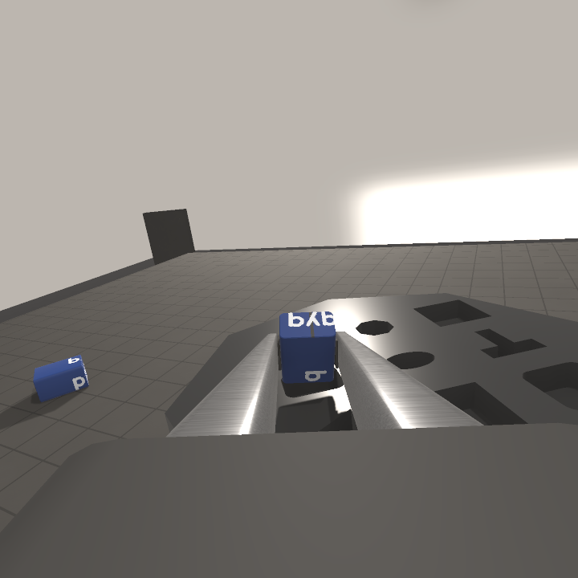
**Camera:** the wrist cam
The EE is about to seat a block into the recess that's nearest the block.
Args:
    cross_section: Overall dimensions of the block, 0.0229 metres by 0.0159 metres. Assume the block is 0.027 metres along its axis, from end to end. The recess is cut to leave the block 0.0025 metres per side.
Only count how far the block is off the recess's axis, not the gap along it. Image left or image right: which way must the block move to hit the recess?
Image right

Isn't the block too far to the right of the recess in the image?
No

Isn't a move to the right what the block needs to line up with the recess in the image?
Yes

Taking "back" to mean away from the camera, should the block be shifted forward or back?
back

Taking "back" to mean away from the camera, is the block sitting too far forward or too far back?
too far forward

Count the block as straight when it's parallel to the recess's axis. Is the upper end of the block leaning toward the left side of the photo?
No

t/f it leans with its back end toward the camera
true

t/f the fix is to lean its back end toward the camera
false

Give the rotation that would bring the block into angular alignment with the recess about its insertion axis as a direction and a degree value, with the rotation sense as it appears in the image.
anticlockwise 11 deg

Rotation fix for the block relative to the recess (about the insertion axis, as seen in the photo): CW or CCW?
CCW
